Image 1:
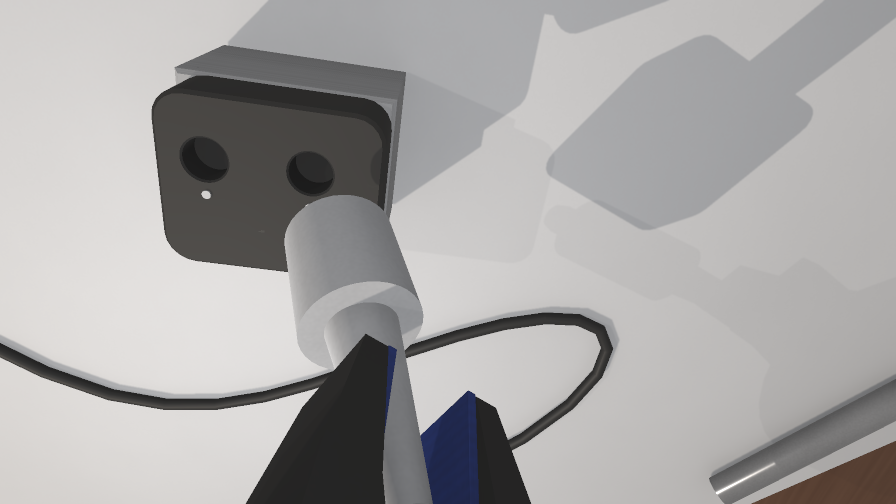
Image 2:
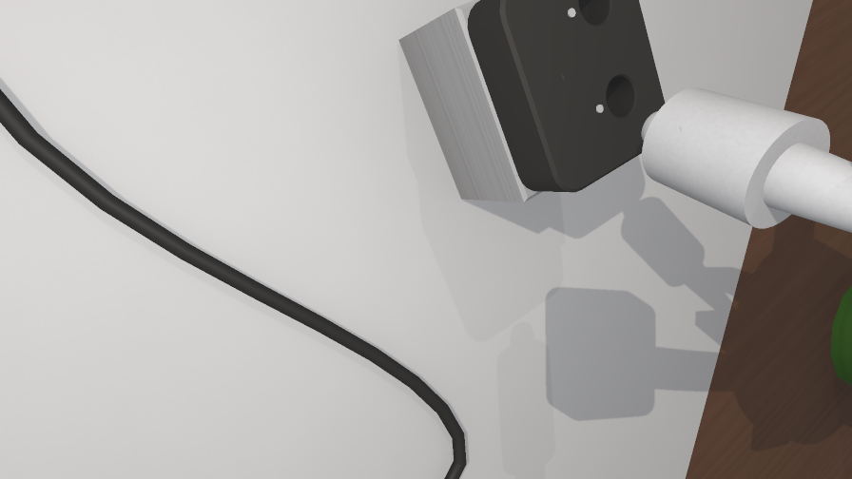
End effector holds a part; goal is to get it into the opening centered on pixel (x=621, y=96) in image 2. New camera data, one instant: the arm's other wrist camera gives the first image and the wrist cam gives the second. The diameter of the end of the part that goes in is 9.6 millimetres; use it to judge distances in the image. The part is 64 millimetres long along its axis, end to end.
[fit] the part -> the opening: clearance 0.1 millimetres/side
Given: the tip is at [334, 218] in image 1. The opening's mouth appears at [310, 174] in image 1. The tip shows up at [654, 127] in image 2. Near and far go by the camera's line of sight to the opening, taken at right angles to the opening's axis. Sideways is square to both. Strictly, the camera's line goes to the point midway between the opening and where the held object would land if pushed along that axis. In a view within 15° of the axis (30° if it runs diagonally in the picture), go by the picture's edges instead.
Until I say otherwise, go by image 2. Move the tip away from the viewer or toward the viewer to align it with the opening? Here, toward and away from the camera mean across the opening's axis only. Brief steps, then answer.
Image 2: tip at [654, 127], opening at [621, 96]
Image 1: tip at [334, 218], opening at [310, 174]
Let g be the gap along the axis, d the offset away from image 2's camera, and s the offset downward in image 2
s ≈ 8.3 mm
In image 2 it looks 6.3 mm out along the axis: 0.74 g + 0.67 d - 0.03 s = 6.3
In image 1 it looks 5.4 mm out along the axis: 0.42 g - 0.89 d - 0.16 s = 5.4
Solving: g = 11.0 mm, d = -2.4 mm
=> Away
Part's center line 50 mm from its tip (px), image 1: [385, 421]
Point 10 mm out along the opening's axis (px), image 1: [300, 191]
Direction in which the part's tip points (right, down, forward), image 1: [-0.29, -0.63, 0.72]
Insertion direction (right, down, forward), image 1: [0.00, -0.48, 0.87]
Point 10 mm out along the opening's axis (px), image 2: [655, 90]
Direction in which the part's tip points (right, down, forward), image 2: [-0.42, -0.44, 0.79]
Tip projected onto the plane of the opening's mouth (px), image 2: [617, 131]
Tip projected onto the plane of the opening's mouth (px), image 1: [342, 197]
